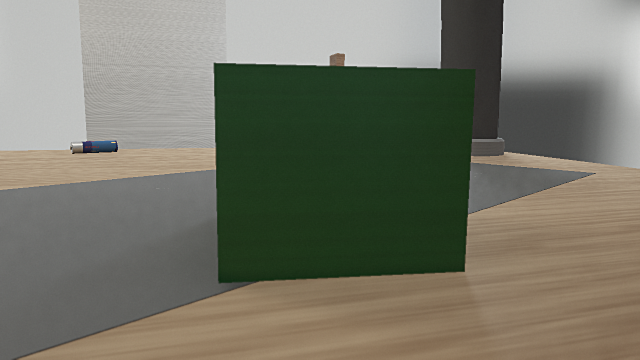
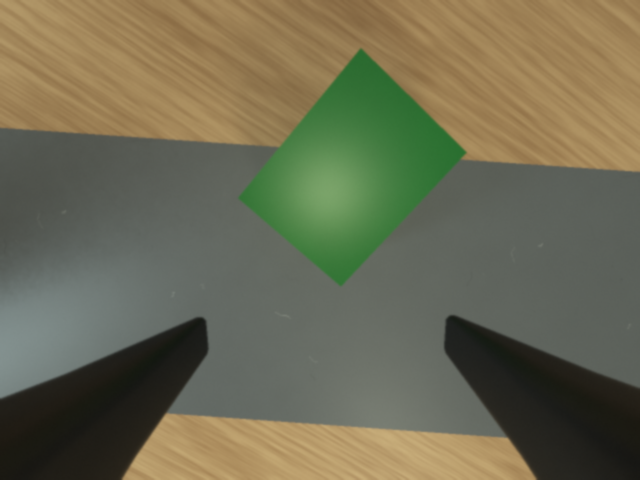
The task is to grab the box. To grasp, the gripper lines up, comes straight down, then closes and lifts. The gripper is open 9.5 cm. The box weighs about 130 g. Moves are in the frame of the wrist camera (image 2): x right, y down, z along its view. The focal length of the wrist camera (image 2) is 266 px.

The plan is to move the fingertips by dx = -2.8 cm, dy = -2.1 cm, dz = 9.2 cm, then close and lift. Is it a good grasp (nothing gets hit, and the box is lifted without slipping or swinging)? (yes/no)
no

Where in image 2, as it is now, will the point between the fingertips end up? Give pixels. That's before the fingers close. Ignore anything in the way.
(285, 262)

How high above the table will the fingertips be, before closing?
2.6 cm

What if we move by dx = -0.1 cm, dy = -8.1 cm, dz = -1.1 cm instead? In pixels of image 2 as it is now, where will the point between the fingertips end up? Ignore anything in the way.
(322, 121)

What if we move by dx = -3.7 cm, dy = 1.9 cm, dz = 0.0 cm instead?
(233, 380)

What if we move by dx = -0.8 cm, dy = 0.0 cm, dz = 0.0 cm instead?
(305, 334)

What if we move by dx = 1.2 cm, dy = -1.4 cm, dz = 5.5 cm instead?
(343, 278)
